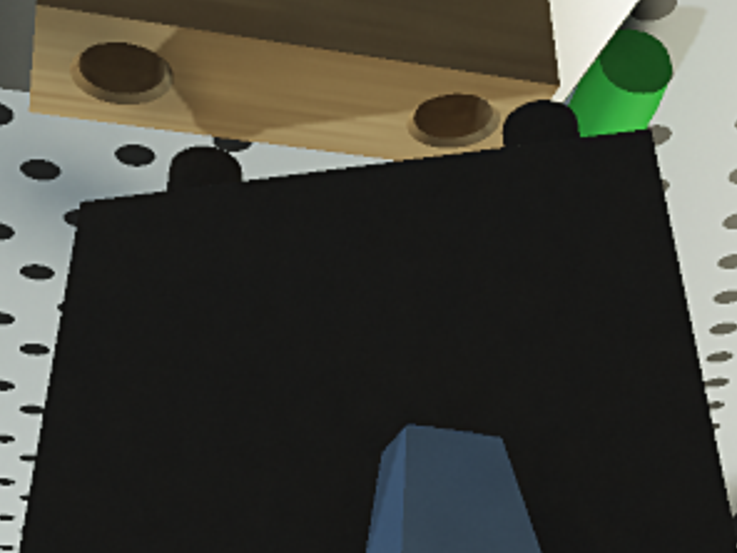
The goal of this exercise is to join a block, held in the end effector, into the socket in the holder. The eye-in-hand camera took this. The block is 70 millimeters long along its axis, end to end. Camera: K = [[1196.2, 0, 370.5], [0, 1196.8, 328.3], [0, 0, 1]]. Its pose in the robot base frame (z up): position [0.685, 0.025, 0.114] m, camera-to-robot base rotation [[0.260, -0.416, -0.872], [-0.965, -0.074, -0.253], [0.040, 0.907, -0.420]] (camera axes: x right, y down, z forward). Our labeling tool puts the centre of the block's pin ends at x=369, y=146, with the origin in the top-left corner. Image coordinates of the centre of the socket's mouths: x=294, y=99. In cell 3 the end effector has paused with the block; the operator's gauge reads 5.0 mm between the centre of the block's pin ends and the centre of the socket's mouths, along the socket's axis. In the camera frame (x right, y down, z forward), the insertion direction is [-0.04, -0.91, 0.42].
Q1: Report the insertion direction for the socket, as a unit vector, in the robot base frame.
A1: [0.00, 0.00, -1.00]

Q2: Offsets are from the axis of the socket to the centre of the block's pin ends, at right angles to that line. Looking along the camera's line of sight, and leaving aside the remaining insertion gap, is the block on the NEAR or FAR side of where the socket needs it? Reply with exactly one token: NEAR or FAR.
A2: FAR

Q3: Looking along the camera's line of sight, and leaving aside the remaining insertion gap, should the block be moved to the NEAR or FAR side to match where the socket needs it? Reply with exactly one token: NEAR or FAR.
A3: NEAR

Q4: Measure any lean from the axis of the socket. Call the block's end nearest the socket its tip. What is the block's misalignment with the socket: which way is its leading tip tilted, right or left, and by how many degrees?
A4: Right, 1.8 degrees

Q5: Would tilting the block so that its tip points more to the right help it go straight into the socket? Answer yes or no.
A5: no

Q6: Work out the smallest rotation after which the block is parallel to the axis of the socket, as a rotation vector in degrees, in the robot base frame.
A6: [5, -10, 0]

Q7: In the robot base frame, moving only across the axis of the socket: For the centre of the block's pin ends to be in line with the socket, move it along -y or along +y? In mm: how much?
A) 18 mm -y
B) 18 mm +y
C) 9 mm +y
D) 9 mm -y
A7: C

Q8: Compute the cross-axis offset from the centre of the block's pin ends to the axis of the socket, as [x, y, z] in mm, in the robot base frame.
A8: [0.5, 9.1, 0.0]

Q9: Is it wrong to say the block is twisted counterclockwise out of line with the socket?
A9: No

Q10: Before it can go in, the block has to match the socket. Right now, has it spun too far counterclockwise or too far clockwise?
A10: counterclockwise

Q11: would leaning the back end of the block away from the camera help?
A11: yes

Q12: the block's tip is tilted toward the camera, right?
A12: no

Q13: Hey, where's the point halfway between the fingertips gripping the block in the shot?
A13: x=379, y=498

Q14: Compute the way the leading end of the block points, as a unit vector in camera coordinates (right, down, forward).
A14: [-0.01, -0.81, 0.59]

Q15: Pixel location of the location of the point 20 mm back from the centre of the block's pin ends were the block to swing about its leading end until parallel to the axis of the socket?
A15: x=377, y=298

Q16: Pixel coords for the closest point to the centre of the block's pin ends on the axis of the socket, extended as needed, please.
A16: x=294, y=135

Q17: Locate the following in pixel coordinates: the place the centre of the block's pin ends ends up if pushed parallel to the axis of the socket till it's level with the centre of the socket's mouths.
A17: x=368, y=111

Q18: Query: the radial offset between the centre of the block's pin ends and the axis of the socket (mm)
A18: 9 mm
